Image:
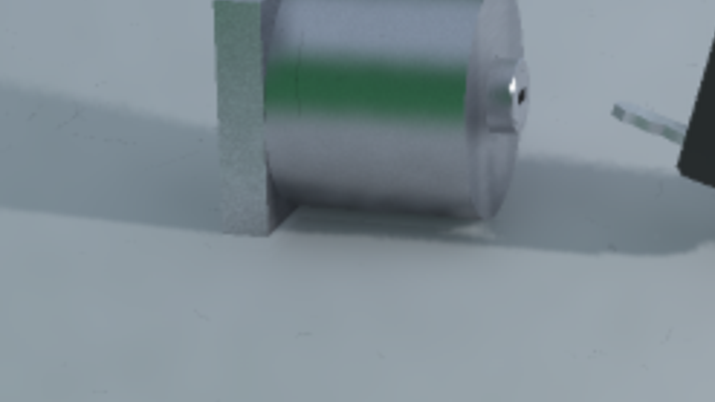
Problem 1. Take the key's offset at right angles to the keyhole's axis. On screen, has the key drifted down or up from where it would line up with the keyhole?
Down
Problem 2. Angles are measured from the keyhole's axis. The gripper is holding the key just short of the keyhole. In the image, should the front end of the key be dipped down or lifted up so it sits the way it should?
down
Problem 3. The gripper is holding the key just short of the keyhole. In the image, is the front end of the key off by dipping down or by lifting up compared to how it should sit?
up
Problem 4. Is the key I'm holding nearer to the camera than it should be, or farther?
It's nearer than it should be.
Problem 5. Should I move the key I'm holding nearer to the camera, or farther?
I should move it farther.
